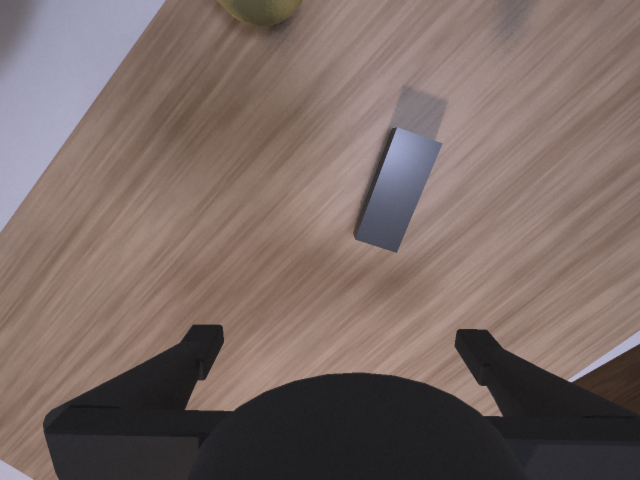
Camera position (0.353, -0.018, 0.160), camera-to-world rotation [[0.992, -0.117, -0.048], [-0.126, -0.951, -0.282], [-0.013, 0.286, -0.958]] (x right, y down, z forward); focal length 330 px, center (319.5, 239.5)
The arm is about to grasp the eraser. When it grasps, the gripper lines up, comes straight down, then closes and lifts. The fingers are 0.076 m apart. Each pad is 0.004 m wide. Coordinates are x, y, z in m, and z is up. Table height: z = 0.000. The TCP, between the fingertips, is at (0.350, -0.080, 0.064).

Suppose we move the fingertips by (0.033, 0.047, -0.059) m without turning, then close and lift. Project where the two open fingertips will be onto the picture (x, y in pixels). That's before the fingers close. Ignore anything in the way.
(311, 165) and (479, 167)

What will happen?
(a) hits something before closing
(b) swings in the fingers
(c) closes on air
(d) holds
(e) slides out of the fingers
d
